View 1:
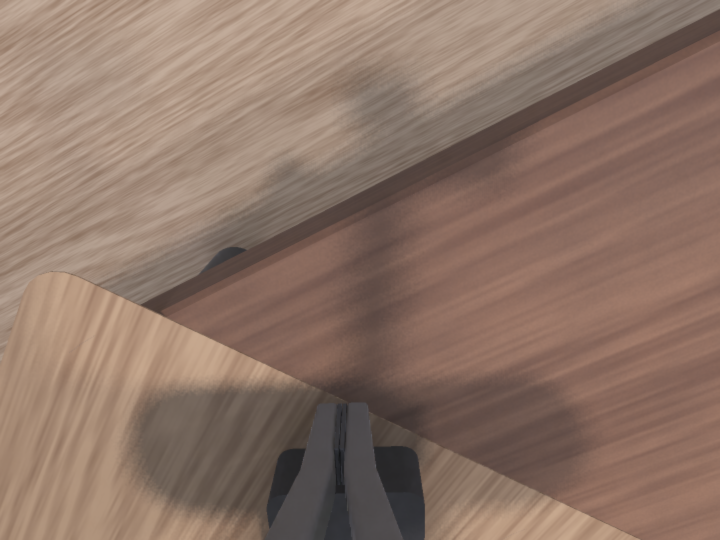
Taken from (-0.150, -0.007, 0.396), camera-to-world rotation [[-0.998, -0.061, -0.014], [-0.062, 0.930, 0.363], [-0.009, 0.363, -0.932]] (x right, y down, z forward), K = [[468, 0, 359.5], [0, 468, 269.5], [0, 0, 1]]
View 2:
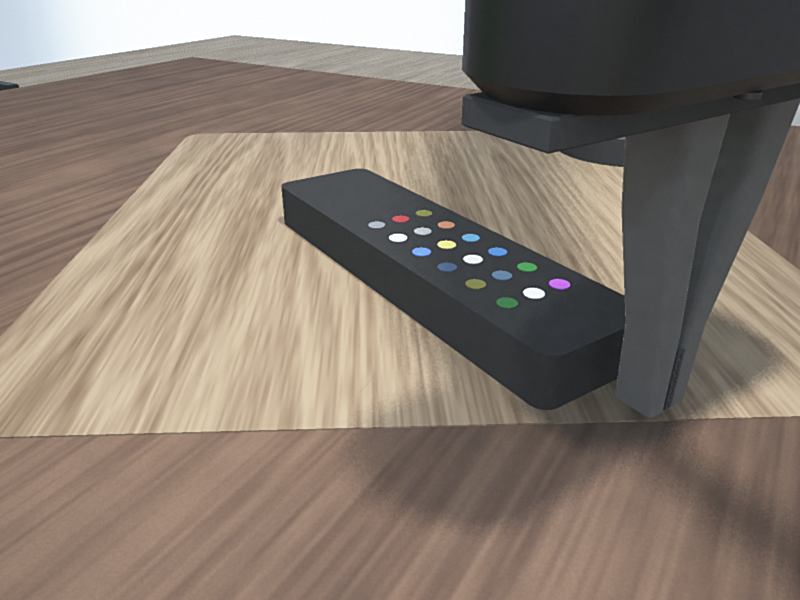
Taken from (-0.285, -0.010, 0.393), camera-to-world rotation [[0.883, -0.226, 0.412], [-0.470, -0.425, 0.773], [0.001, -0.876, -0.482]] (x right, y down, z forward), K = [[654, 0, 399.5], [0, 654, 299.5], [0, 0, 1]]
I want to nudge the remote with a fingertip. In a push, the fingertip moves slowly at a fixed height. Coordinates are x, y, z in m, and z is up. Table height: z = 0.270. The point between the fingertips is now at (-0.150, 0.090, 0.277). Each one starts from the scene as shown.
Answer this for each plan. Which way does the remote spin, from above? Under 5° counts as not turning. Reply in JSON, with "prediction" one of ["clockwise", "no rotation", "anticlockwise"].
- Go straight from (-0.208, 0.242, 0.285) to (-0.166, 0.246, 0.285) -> {"prediction": "clockwise"}
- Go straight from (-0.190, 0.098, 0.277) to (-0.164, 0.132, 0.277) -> {"prediction": "anticlockwise"}
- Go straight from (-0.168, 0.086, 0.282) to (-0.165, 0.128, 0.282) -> {"prediction": "no rotation"}
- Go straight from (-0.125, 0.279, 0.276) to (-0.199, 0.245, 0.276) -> {"prediction": "anticlockwise"}
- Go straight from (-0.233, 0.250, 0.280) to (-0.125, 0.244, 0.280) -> {"prediction": "clockwise"}
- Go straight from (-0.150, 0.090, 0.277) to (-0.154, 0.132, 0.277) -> {"prediction": "no rotation"}
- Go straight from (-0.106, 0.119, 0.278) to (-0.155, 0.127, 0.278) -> {"prediction": "clockwise"}
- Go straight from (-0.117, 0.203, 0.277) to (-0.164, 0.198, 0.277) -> {"prediction": "no rotation"}
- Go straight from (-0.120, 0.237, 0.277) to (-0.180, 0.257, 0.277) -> {"prediction": "anticlockwise"}
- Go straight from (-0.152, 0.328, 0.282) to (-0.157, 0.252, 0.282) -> {"prediction": "no rotation"}
